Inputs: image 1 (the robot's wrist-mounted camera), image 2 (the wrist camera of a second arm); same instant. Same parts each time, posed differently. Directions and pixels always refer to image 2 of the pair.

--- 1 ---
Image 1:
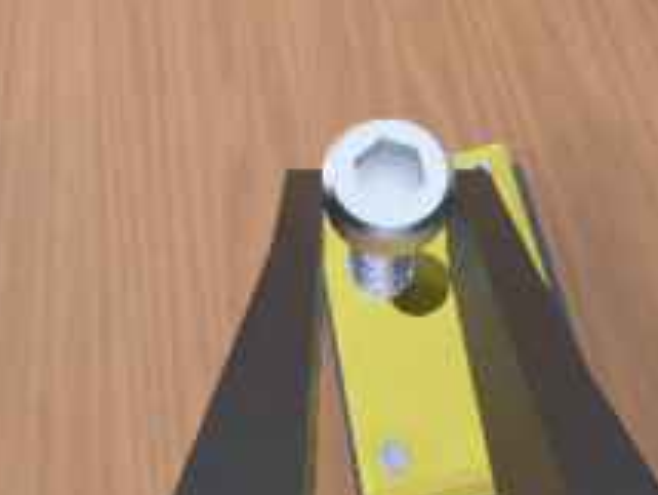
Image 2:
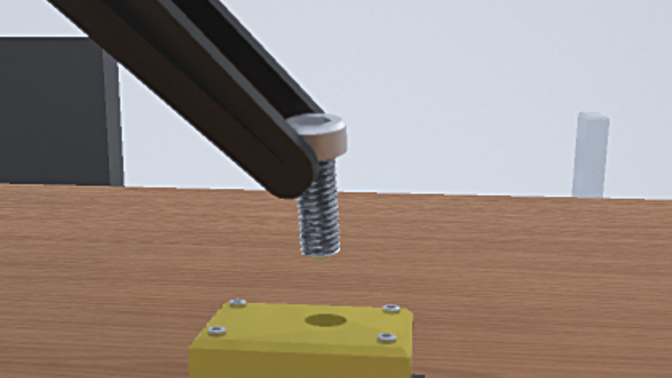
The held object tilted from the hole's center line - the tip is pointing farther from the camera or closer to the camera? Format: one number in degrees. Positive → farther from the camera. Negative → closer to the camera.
10

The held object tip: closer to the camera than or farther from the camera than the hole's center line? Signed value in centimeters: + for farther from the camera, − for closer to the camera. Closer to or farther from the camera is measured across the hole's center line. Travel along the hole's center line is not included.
0.43
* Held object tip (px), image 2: (320, 251)
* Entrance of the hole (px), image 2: (325, 320)
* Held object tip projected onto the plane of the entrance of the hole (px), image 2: (320, 315)

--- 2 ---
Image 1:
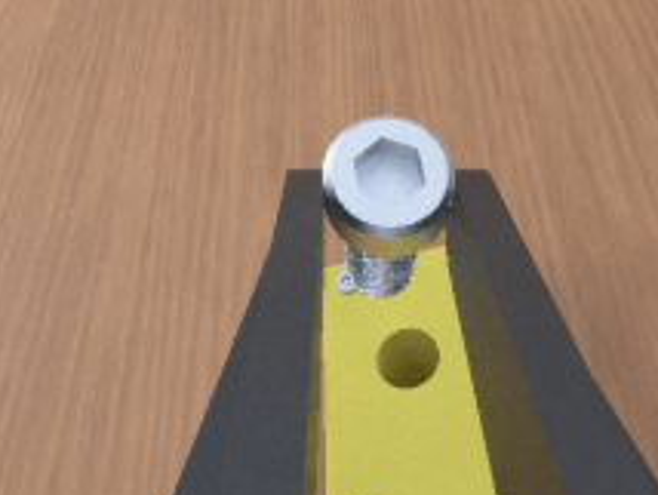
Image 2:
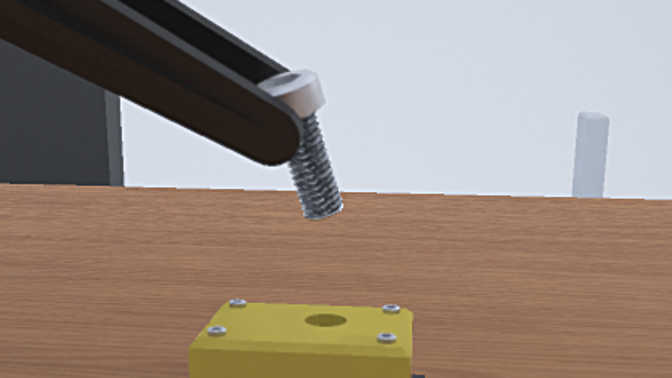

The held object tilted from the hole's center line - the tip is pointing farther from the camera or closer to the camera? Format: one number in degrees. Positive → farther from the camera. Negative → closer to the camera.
12

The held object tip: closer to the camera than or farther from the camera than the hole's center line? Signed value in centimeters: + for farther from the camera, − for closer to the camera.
-0.13
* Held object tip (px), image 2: (324, 212)
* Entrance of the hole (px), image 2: (325, 320)
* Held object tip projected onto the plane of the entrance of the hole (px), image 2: (323, 321)

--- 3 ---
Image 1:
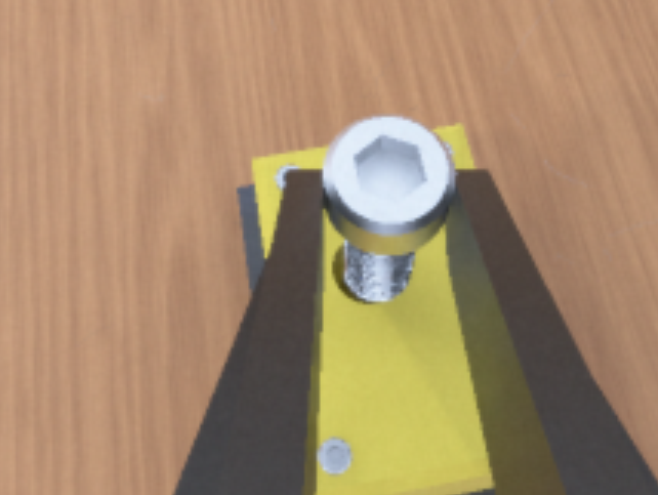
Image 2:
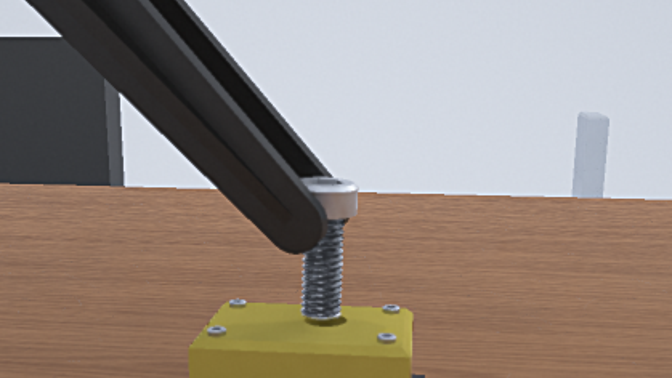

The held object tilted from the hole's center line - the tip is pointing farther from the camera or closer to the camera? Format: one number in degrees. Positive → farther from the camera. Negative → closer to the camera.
1

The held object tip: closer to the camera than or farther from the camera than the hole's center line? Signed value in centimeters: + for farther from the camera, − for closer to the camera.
-0.10
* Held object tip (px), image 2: (320, 314)
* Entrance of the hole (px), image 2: (325, 320)
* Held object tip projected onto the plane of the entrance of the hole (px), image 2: (320, 321)
